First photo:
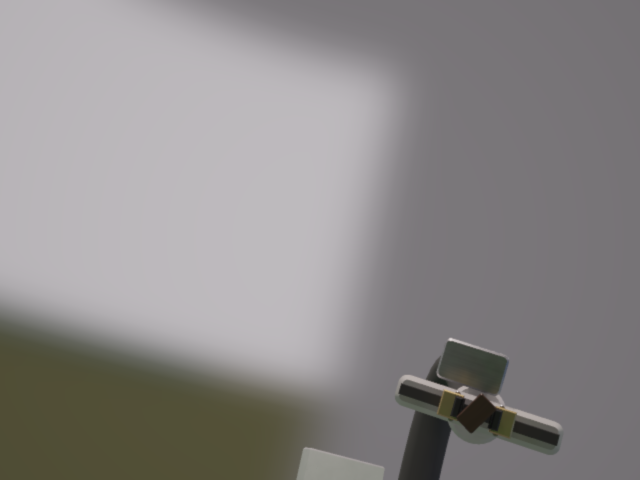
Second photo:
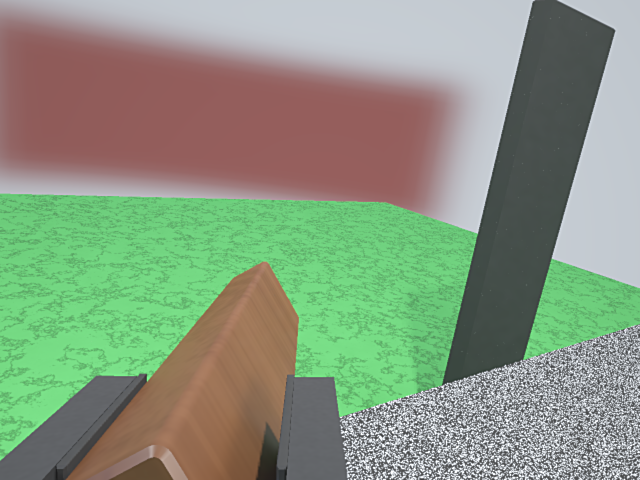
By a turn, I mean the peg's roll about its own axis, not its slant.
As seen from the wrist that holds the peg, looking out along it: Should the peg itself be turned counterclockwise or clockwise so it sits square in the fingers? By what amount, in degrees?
29 degrees clockwise
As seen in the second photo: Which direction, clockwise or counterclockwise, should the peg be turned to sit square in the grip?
clockwise
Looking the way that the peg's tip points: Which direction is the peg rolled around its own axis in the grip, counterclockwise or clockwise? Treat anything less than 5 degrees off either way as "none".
counterclockwise
